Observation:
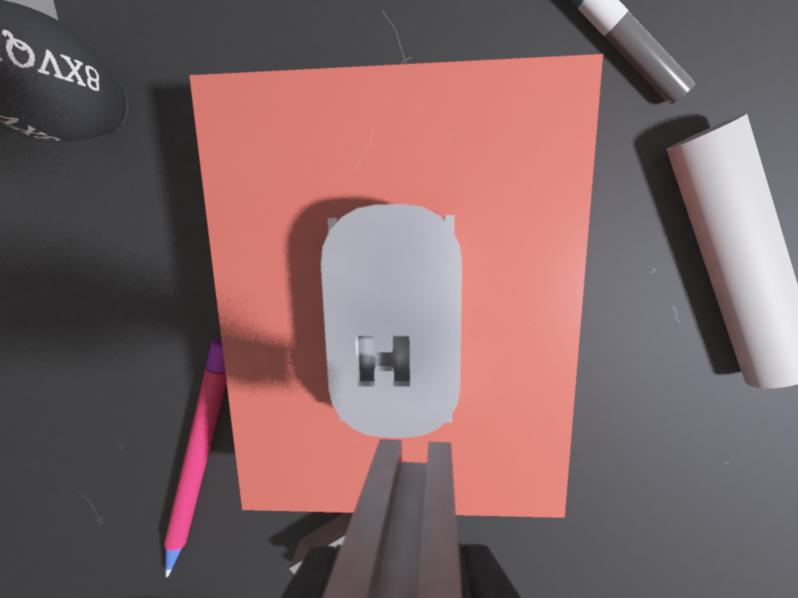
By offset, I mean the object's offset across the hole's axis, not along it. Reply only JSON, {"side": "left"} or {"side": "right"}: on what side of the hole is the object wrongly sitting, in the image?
{"side": "right"}

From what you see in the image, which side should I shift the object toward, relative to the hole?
The left

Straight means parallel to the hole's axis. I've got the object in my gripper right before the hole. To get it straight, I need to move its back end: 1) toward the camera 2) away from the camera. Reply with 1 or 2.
2

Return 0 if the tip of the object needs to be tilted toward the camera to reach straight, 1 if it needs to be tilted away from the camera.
0

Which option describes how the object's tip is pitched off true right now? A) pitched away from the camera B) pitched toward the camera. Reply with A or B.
A

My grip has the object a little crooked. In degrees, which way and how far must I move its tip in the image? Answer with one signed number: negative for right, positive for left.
4.7°

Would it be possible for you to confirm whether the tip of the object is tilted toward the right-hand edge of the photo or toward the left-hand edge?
It is tilted toward the right-hand edge.

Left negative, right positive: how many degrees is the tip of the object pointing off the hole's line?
4.7°

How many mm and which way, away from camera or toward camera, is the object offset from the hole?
15.9 mm away from the camera.
